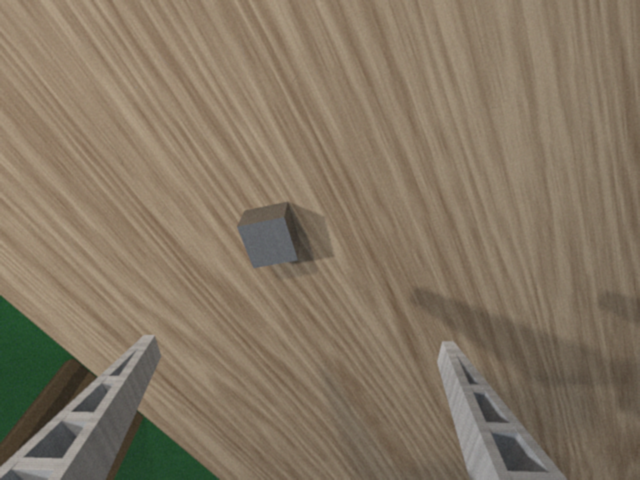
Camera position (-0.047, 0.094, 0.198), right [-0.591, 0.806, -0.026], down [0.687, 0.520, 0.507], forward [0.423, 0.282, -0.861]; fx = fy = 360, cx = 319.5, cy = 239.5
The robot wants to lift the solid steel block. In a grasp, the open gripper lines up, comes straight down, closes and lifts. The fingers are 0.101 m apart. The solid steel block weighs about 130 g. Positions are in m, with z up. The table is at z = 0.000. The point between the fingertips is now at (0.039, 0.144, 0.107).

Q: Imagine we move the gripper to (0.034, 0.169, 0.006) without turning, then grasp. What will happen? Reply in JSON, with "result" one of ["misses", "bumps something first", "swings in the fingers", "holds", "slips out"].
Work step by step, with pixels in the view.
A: Open fingertips: (268, 233) and (433, 235)
Their height above the table: 0.006 m
Way in: a finger hits the solid steel block at (263, 238).
Answer: {"result": "bumps something first"}
